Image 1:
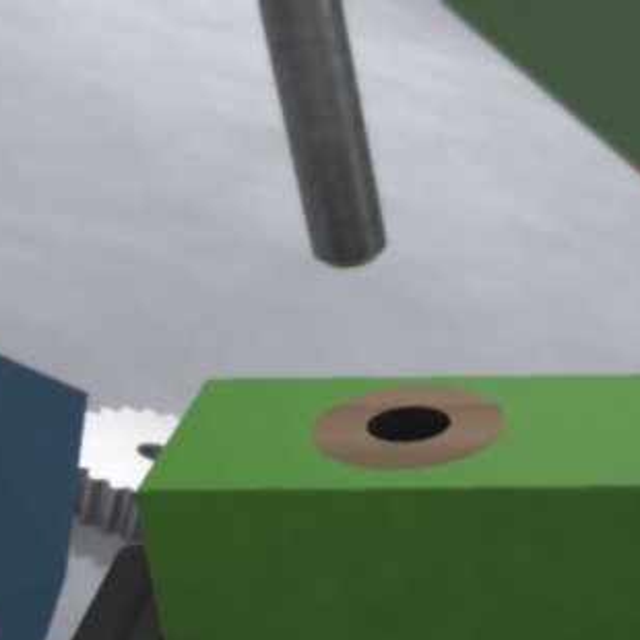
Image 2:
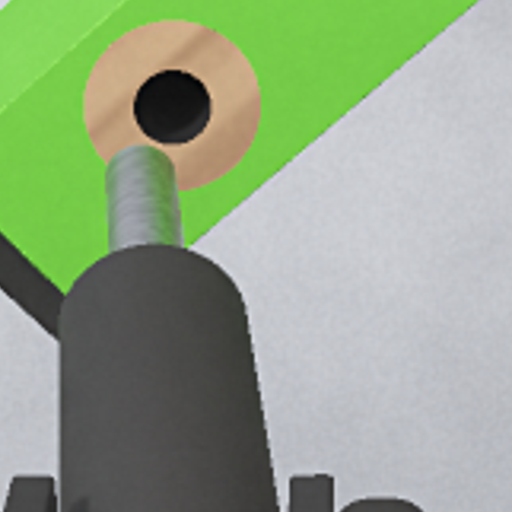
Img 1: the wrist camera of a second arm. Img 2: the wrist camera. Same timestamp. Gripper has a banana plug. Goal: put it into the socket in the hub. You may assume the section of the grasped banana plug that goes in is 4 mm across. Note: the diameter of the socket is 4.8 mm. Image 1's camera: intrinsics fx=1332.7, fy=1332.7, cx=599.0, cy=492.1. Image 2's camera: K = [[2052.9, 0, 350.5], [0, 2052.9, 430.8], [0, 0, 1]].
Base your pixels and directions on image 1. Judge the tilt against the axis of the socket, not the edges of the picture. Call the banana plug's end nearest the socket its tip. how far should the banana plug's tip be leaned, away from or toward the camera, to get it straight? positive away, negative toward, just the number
-3°
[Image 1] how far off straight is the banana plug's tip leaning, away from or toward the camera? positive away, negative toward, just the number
+3°
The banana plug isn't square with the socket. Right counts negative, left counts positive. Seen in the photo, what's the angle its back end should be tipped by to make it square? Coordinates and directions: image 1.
-5°
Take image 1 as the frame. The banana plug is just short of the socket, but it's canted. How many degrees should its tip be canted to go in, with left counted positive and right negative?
+5°
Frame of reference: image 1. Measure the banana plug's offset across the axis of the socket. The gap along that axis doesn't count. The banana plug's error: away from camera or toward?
Away from the camera.
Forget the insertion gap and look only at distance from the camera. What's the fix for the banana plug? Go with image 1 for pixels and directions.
Move it toward the camera.
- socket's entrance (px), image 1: [408, 424]
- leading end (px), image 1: [352, 258]
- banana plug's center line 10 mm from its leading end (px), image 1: [313, 68]
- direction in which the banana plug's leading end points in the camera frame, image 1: [0.09, 0.84, 0.53]
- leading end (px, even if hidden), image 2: [140, 172]
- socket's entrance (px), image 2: [172, 107]
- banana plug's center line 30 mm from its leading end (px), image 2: [165, 461]
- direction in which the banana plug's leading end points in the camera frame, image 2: [-0.12, -0.53, 0.84]
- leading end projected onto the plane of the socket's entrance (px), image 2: [131, 120]
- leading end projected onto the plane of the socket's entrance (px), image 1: [369, 417]
